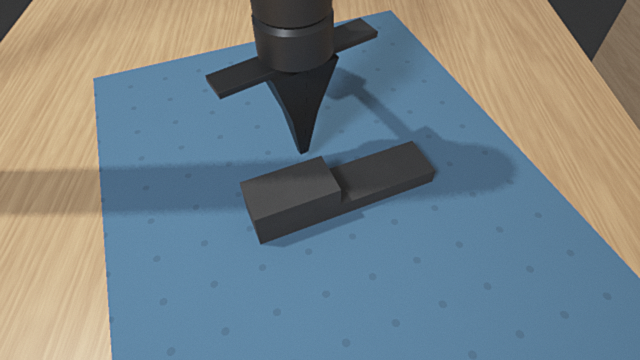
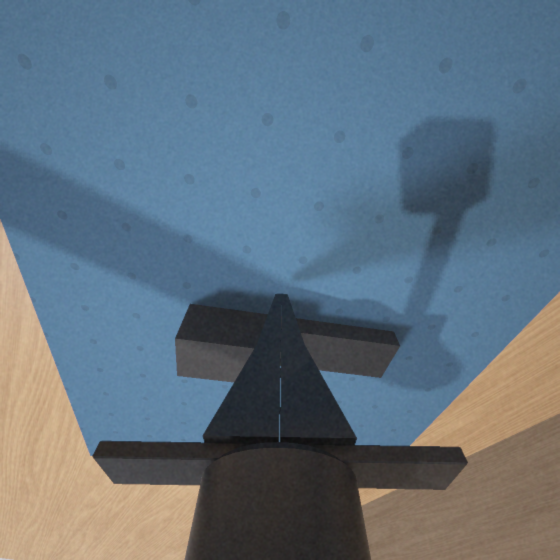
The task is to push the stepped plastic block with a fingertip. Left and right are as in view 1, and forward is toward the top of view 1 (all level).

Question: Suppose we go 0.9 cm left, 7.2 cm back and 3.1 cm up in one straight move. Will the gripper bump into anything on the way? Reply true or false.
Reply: true
